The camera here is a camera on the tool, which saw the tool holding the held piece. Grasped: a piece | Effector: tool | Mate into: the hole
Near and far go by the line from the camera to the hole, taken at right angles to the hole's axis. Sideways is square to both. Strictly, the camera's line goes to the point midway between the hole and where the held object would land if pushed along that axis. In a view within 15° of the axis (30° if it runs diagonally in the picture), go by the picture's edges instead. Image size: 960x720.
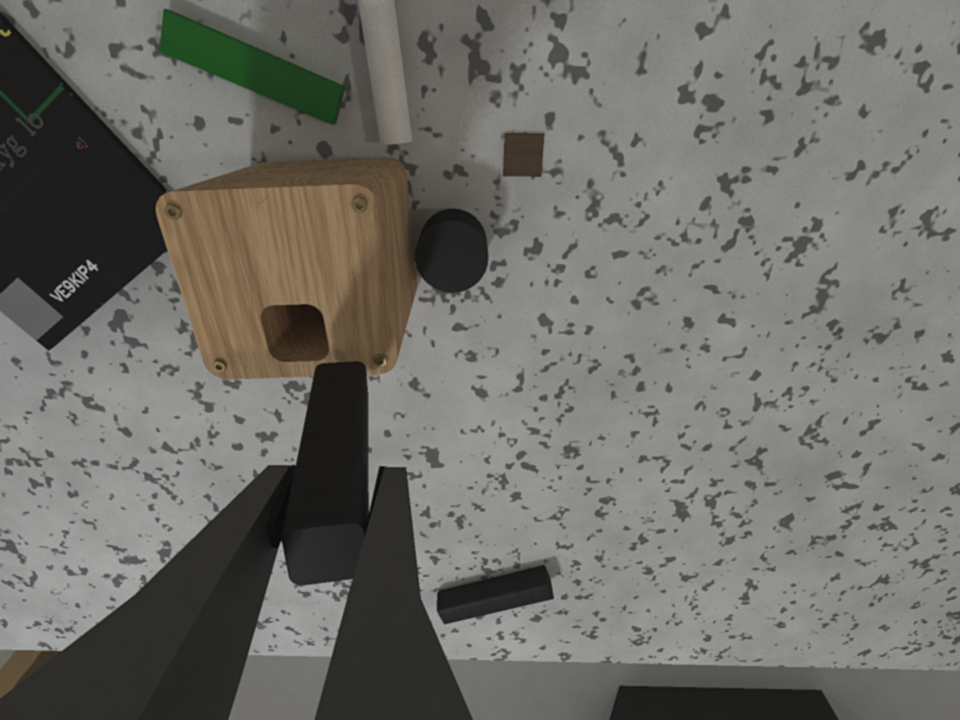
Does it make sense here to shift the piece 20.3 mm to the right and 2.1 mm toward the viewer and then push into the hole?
Not yet. That move goes the wrong way. Swing the piece's tail end 8° to the left and 6° away from the viewer, pivoting on its tip. Turn it 3° anticlockwise, as seen from its tail end. Move the piece 20.3 mm to the left and 2.1 mm toward the viewer. Then guide it straight in.

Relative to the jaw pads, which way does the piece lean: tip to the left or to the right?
Left

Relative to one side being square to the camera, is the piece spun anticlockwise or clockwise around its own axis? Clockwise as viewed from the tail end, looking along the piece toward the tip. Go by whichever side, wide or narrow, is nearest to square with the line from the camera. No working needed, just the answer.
Anticlockwise

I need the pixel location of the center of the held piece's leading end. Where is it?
(342, 383)

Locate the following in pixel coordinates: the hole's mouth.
(295, 333)

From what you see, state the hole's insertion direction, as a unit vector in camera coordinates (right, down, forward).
[0.00, -0.47, 0.89]

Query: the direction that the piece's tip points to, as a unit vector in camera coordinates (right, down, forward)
[-0.18, -0.45, 0.88]

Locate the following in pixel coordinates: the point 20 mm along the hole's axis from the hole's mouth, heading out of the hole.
(274, 362)

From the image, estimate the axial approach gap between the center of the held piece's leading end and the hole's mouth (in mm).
10.1

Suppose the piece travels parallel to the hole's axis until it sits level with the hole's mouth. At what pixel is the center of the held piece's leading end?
(348, 368)
